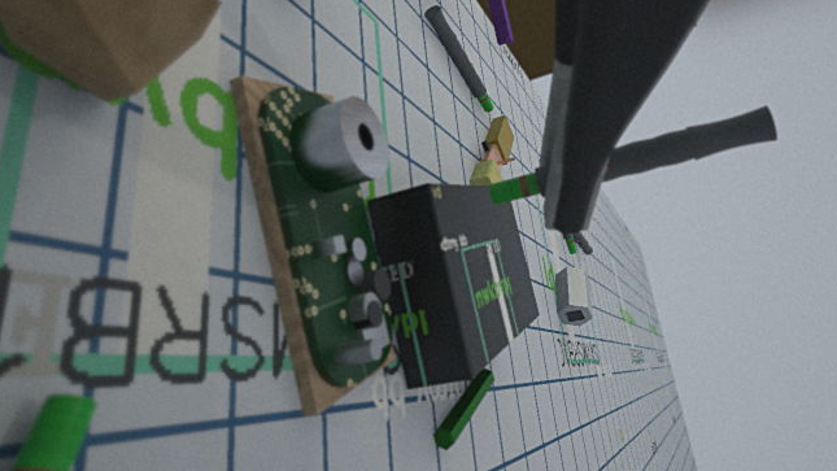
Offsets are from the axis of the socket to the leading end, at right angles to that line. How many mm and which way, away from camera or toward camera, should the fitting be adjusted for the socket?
21 mm toward the camera.
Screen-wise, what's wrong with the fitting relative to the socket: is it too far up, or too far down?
It's too far down on the screen.
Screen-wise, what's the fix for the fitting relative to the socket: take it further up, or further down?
Take it further up on the screen.
